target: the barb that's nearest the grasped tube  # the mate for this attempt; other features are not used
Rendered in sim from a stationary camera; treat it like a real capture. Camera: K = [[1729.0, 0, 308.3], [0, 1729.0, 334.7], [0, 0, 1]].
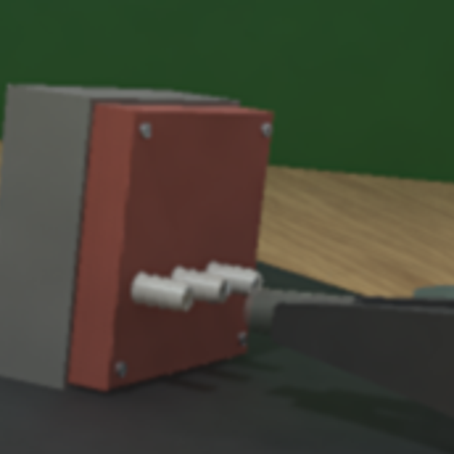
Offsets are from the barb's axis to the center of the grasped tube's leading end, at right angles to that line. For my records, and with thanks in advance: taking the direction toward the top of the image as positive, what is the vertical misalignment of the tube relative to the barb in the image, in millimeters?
-3.9 mm
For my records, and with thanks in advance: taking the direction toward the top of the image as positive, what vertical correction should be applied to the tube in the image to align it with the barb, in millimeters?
+3.9 mm
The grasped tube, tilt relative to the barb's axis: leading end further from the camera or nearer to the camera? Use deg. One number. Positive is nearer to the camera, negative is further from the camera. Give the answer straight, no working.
+2
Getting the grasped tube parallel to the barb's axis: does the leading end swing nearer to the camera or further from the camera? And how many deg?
2° further
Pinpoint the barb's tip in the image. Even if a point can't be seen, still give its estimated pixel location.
[223, 291]
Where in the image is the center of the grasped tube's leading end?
[252, 310]
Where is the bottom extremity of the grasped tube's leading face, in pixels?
[250, 332]
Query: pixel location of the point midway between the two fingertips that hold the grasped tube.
[289, 317]
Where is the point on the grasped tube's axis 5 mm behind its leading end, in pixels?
[268, 311]
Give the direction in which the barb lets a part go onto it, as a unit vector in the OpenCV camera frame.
[-0.90, -0.18, 0.39]
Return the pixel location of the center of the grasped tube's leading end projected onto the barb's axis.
[257, 297]
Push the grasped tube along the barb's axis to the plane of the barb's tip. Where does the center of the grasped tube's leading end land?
[219, 303]
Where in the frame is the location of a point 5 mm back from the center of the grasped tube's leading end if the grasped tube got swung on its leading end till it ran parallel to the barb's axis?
[268, 313]
